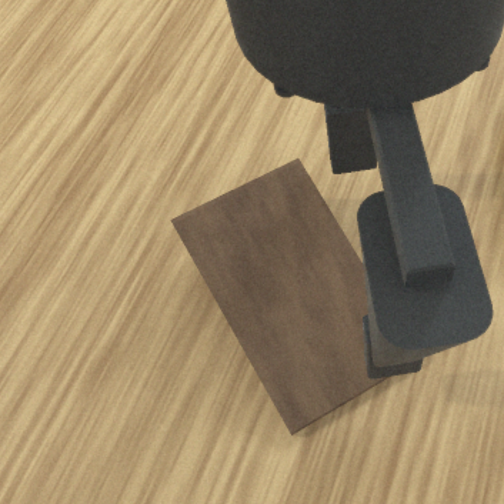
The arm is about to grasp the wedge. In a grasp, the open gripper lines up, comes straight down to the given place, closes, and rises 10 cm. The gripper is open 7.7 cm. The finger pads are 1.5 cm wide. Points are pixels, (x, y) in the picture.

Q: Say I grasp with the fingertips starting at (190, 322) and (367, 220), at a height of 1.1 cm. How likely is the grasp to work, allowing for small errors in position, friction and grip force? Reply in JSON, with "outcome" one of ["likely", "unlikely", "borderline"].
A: {"outcome": "likely"}
